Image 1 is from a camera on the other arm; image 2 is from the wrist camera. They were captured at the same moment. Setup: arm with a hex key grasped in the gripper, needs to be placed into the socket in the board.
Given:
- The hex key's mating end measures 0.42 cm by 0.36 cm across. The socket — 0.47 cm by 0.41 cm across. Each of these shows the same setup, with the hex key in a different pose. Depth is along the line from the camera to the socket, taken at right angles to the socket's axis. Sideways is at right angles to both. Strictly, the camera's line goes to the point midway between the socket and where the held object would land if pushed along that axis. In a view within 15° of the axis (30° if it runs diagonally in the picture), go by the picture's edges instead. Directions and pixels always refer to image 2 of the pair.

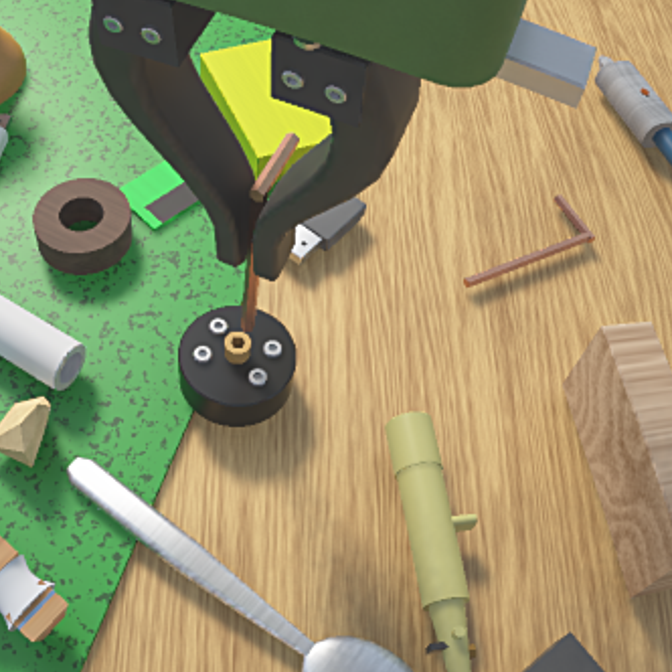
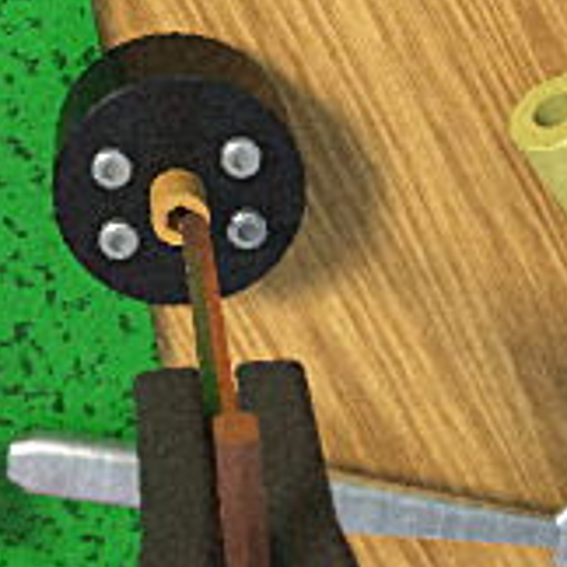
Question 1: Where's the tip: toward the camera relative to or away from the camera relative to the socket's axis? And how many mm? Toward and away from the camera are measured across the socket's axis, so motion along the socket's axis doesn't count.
2.9 mm toward
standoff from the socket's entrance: 5.5 mm

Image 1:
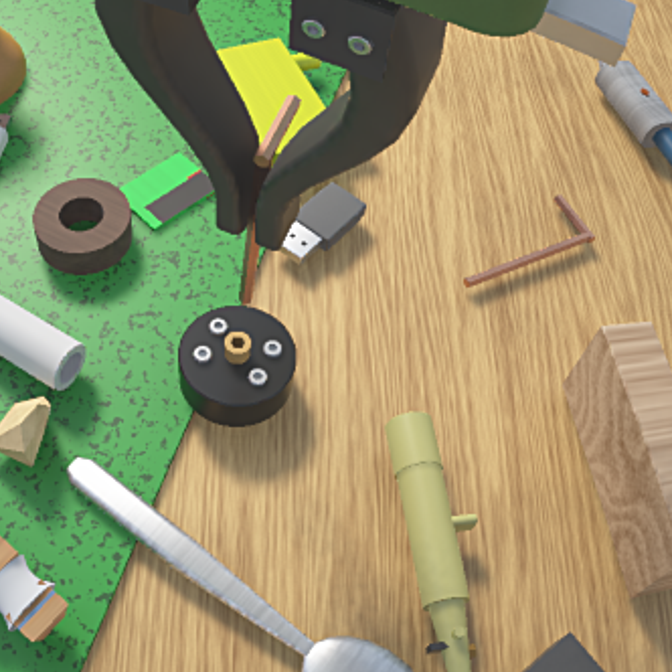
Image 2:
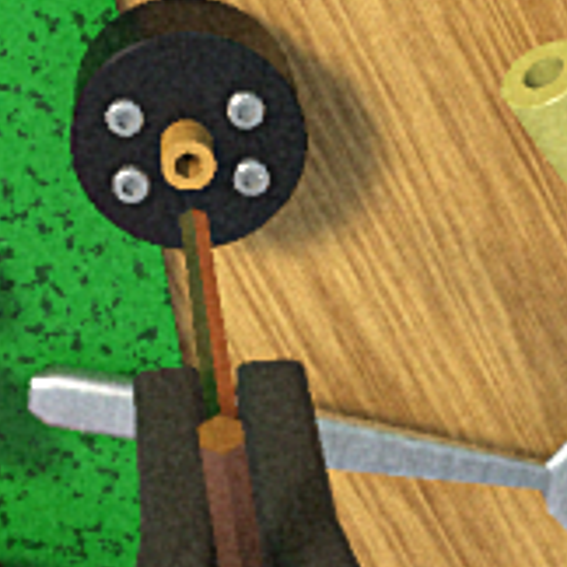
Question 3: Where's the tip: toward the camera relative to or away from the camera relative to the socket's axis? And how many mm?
3.3 mm toward
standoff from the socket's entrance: 18.7 mm

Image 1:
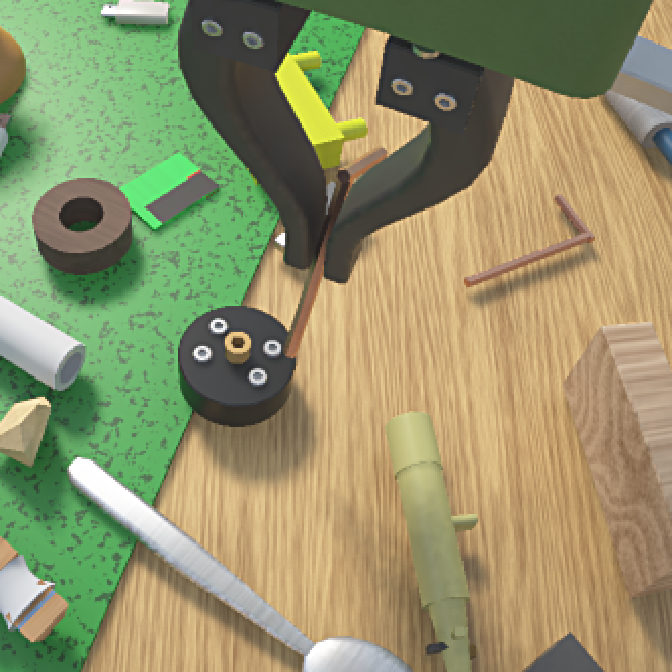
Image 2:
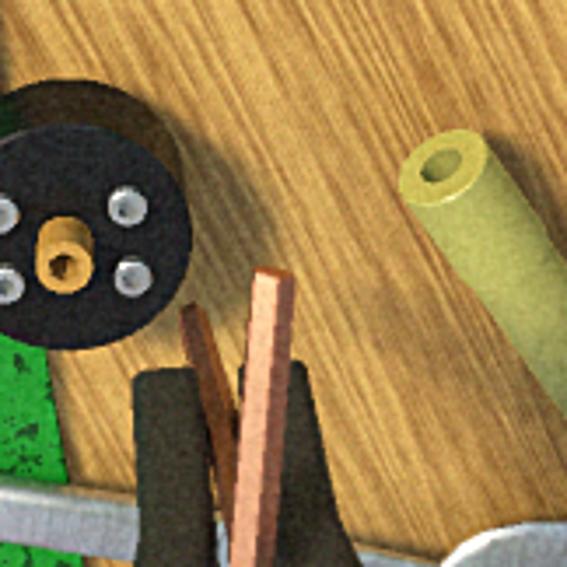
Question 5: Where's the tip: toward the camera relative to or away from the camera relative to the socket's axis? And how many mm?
1.8 mm away
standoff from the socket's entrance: 8.9 mm

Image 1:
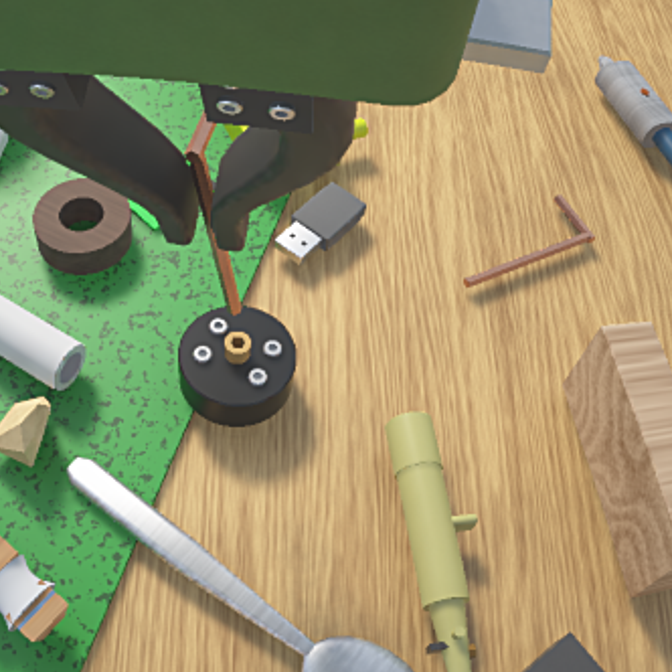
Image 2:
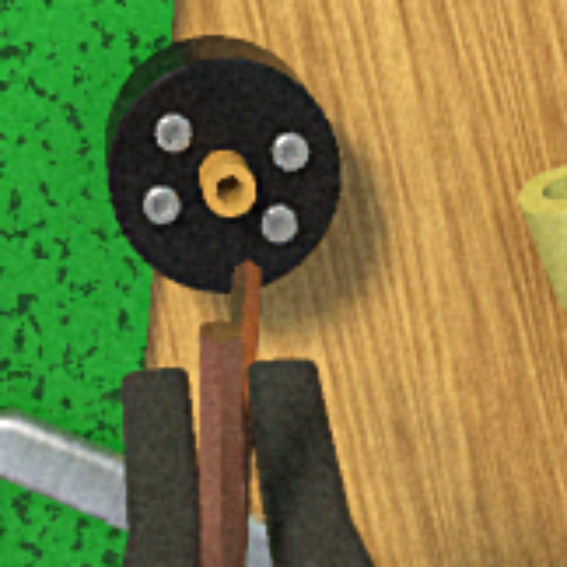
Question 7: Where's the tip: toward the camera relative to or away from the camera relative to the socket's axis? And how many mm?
2.7 mm away
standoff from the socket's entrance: 21.4 mm

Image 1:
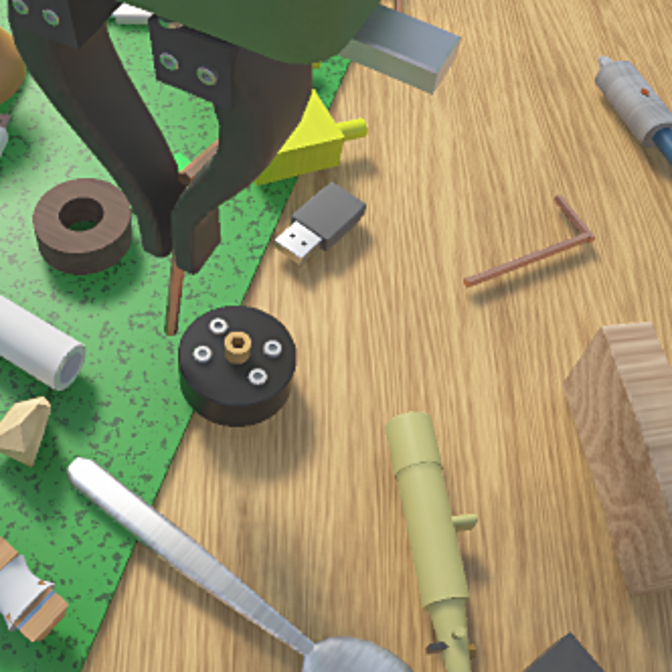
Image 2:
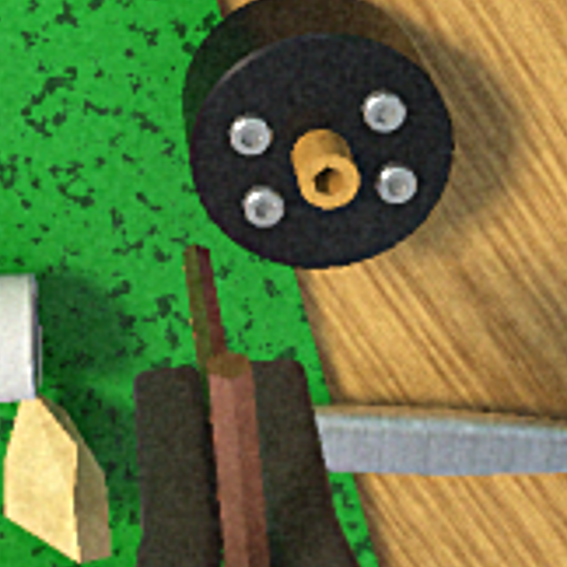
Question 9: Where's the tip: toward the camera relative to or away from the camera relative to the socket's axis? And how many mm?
5.9 mm away
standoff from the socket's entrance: 1.7 mm

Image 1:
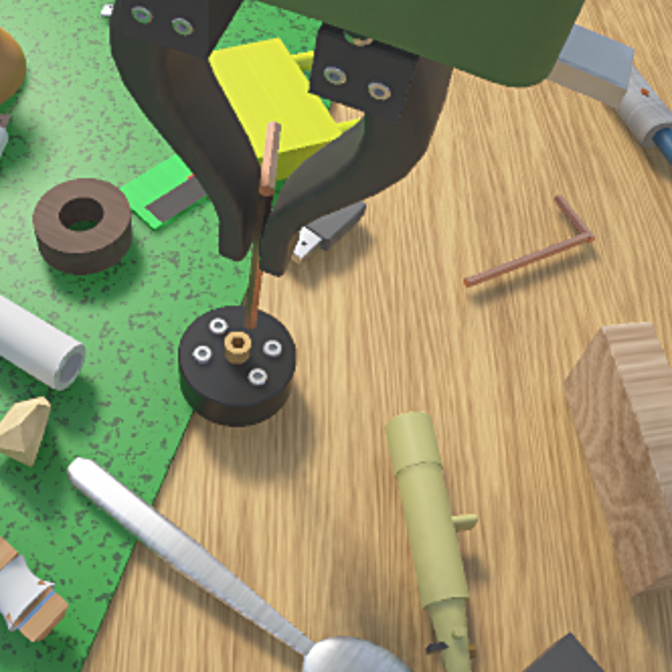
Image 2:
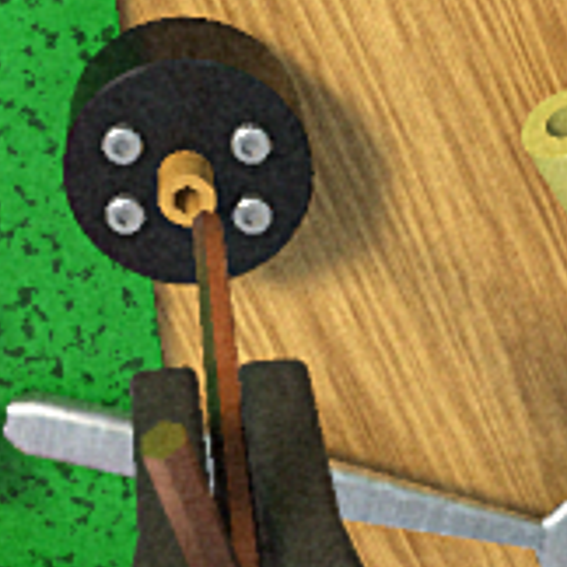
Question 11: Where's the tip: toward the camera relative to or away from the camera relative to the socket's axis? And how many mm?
2.3 mm toward
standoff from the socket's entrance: 8.4 mm
